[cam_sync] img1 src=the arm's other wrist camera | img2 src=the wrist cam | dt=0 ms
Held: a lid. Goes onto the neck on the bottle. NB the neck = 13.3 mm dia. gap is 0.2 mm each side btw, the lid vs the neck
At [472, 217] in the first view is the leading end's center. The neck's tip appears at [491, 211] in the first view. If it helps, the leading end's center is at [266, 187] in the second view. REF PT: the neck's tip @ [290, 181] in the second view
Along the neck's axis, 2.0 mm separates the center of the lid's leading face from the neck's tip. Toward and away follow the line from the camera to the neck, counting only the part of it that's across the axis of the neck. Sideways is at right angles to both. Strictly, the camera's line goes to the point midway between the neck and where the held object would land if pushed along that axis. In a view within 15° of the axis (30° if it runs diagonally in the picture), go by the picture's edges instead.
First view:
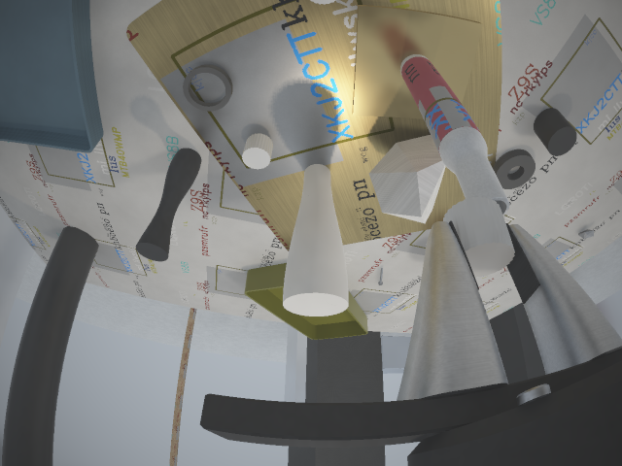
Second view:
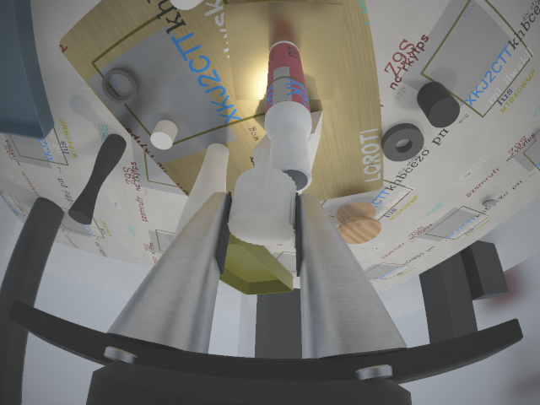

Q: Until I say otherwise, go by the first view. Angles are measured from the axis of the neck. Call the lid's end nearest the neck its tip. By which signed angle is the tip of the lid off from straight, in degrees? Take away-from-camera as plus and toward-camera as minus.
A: +3°
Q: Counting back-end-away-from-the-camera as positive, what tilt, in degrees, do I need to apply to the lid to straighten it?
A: 3 degrees
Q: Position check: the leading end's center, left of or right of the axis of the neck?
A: left
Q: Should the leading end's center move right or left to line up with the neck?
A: right
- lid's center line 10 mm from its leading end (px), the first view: [479, 245]
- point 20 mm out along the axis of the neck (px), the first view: [511, 267]
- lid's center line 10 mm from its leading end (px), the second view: [262, 214]
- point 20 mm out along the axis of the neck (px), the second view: [292, 238]
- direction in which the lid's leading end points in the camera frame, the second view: [0.09, -0.81, 0.58]
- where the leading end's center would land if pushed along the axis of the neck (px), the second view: [266, 182]
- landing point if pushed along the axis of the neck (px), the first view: [470, 212]
